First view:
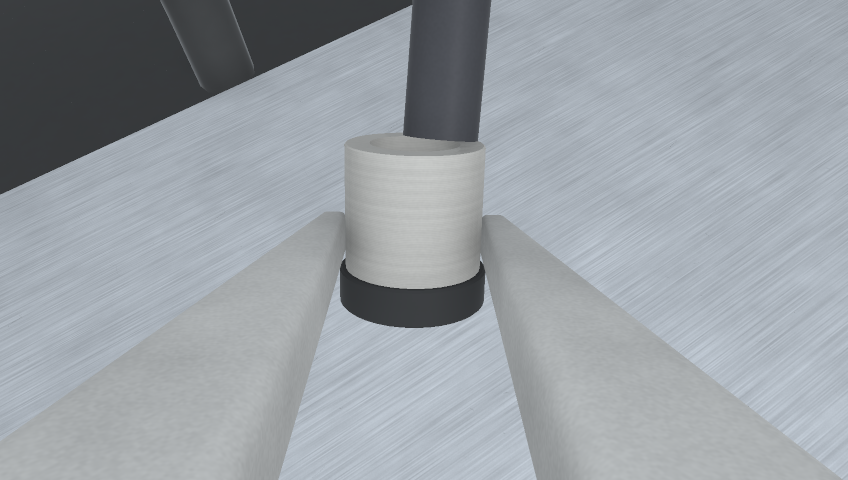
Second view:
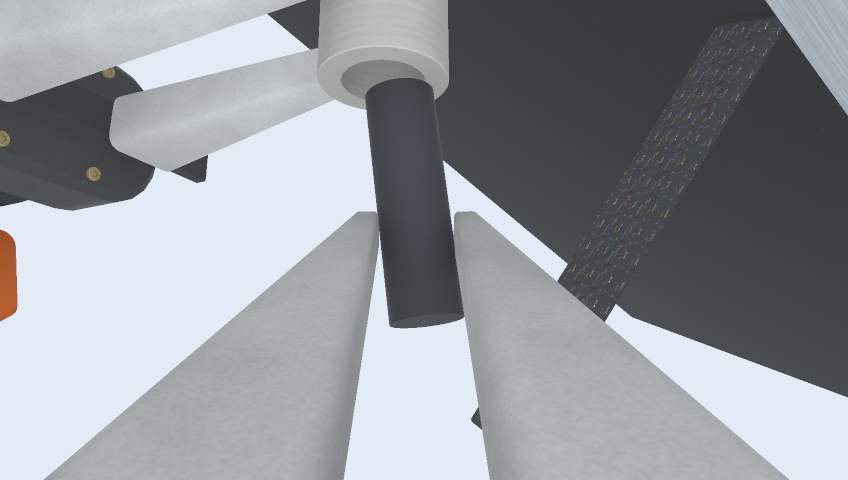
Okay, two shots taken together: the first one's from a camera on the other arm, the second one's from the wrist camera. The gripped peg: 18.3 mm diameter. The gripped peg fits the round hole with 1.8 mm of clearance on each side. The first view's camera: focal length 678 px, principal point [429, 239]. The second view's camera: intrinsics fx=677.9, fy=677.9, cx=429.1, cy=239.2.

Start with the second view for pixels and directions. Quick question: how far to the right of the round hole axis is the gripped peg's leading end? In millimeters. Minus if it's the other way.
4

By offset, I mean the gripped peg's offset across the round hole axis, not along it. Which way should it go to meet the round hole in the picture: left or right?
Left

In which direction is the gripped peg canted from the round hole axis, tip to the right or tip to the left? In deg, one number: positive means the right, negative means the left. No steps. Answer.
-7

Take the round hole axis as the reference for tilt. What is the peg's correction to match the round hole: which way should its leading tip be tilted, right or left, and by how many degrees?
Right, 7 degrees

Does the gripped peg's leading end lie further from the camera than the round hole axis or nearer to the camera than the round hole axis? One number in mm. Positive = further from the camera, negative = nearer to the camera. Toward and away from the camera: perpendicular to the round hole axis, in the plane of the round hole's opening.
5

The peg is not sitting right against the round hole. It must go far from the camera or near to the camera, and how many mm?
Near to the camera, by 5 mm.

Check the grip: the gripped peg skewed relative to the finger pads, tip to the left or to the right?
Left
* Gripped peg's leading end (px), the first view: [440, 137]
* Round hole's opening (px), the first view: [415, 143]
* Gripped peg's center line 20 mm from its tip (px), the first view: [447, 52]
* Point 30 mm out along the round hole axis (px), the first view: [417, 12]
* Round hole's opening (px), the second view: [383, 82]
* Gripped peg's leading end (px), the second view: [399, 95]
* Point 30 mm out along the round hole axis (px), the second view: [382, 191]
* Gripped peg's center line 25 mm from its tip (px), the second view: [410, 183]
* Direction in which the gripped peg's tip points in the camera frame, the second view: [-0.12, -0.96, 0.27]
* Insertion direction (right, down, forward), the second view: [-0.01, -0.96, 0.28]
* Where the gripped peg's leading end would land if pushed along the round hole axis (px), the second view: [399, 91]
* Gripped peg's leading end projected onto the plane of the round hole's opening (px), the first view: [440, 142]

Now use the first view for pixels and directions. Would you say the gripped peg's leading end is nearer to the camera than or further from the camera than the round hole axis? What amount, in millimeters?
2 mm further

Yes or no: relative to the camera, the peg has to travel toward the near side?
Yes

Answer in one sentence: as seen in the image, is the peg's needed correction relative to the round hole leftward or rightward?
Its needed correction is leftward.

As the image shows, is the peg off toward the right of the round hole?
Yes
